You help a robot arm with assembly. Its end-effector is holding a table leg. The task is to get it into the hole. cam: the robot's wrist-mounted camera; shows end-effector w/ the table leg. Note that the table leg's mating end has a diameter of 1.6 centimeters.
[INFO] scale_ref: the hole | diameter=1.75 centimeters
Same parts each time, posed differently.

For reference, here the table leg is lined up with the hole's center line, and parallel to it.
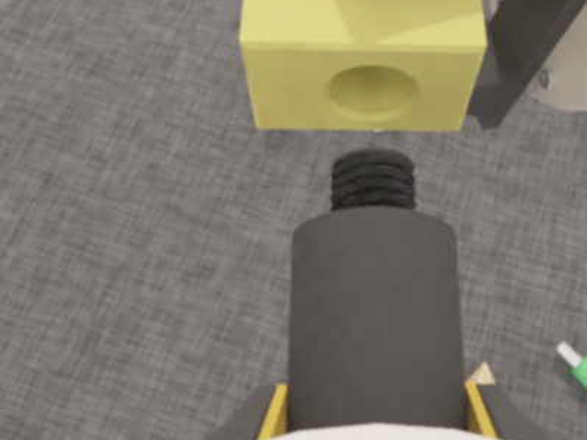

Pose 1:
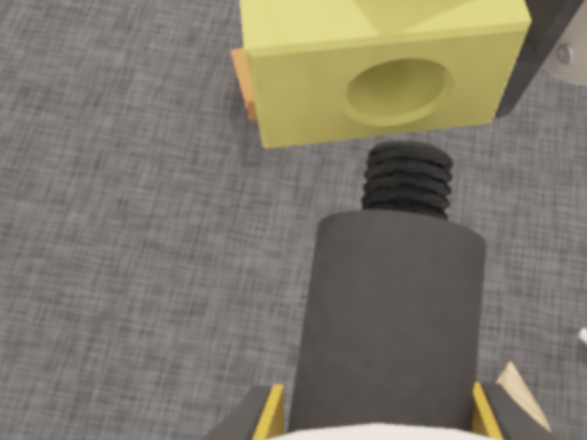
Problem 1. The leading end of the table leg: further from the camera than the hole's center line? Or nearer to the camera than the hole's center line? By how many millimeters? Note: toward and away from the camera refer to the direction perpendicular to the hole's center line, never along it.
further, 9.8 mm
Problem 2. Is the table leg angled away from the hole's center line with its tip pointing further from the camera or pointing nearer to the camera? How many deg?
nearer, 4°
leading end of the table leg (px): [410, 157]

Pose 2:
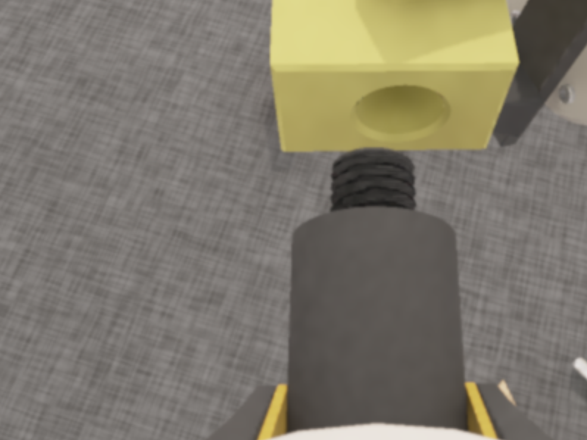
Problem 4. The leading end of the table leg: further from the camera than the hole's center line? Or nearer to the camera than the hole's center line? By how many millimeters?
nearer, 0.9 mm
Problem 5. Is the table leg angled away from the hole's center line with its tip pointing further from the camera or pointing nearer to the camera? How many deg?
nearer, 1°
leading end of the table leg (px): [372, 166]

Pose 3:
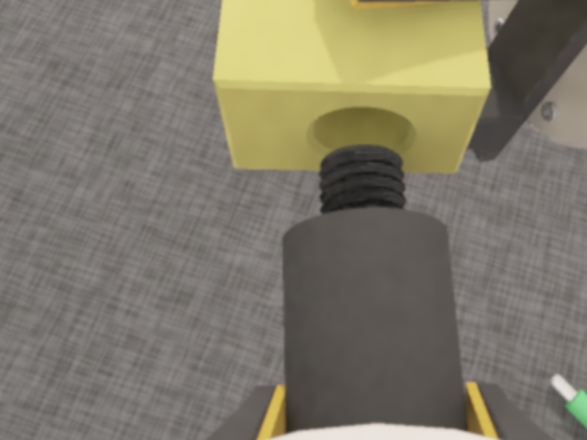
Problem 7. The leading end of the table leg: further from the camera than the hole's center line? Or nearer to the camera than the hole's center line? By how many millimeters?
further, 5.5 mm
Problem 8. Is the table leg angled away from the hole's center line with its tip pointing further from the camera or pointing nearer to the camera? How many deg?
nearer, 2°
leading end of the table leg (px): [360, 162]

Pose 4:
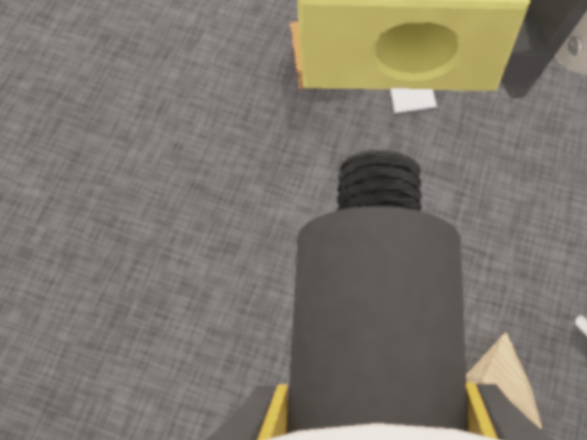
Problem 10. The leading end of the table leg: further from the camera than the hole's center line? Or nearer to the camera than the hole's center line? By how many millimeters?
nearer, 0.9 mm
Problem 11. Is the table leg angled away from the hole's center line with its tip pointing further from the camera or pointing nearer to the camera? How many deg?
further, 2°
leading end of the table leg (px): [379, 168]

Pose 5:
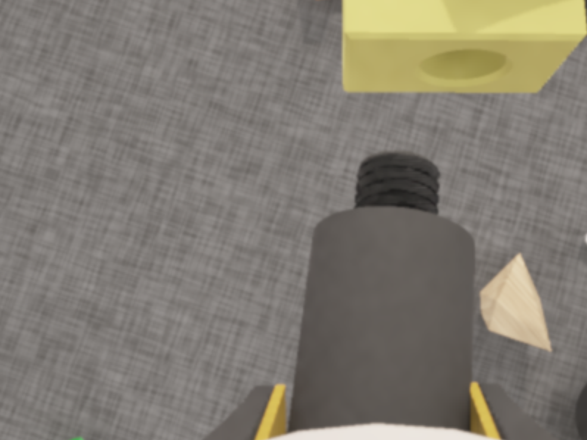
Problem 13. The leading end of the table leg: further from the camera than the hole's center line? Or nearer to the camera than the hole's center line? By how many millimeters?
nearer, 5.6 mm
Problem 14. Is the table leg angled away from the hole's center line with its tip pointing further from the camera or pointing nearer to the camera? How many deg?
further, 17°
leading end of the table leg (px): [398, 170]

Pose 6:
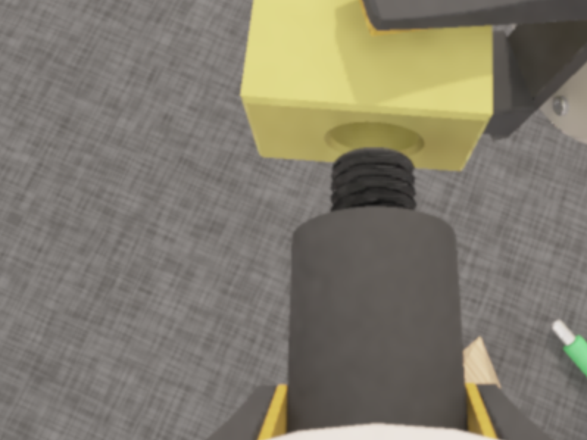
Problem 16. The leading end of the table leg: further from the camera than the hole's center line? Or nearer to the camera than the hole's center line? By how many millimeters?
nearer, 4.2 mm
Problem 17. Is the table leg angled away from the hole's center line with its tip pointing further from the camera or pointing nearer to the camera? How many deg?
further, 9°
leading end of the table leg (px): [372, 166]

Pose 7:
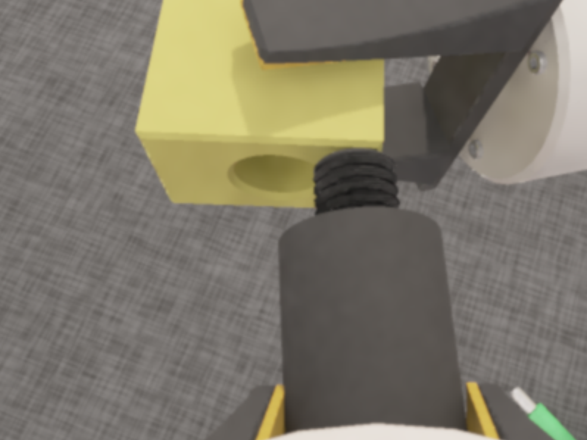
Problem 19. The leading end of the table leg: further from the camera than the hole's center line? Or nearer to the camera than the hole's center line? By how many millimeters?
nearer, 9.2 mm
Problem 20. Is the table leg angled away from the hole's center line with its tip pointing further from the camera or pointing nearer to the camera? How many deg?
further, 1°
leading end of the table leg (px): [353, 167]
